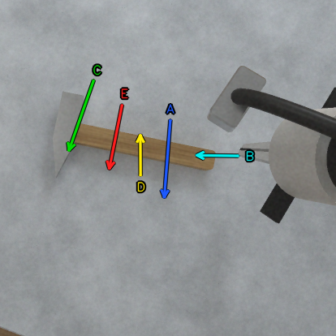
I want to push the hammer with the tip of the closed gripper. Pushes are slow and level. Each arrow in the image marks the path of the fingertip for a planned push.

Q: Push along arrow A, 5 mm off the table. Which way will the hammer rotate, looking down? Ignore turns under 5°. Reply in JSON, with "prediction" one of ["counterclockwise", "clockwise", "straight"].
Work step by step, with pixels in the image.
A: The push goes from (170, 120) to (164, 197).
In the image, it goes mostly down.
The center of mass is at (74, 130).
The push's line passes right of the center of mass.
Pushing down, right of the center of mass, turns it clockwise.
Answer: {"prediction": "clockwise"}
